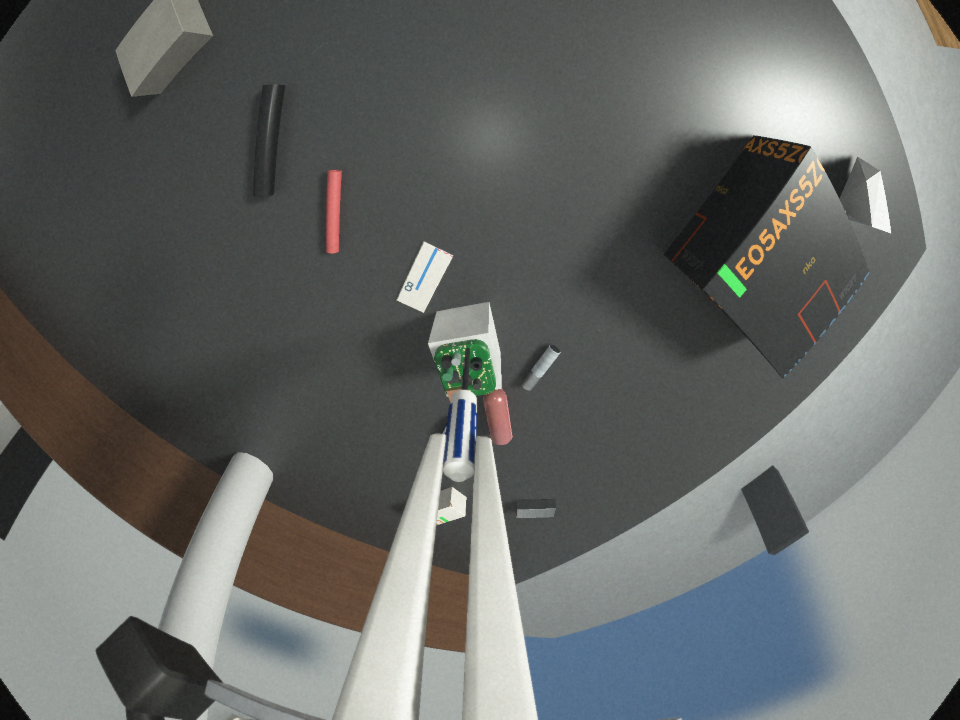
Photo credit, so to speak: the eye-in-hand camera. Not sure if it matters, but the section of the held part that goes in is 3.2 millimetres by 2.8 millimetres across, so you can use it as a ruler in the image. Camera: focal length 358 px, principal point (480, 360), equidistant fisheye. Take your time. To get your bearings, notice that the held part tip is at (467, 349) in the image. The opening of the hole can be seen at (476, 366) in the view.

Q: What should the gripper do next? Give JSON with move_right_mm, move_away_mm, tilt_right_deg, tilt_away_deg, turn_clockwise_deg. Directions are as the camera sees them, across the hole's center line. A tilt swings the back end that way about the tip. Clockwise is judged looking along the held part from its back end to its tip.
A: {"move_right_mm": 5.9, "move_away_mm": 20.5, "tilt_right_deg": -1, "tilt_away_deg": 0, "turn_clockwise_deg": -15}
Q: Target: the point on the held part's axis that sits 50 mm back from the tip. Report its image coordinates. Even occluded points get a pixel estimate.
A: (463, 409)
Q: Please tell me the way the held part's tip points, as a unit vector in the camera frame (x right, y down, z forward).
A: [0.02, -0.58, 0.81]
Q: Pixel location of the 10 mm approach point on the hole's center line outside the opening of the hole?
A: (475, 375)
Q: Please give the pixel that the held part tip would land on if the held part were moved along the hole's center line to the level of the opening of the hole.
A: (468, 338)
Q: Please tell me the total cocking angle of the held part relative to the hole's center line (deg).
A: 1 deg
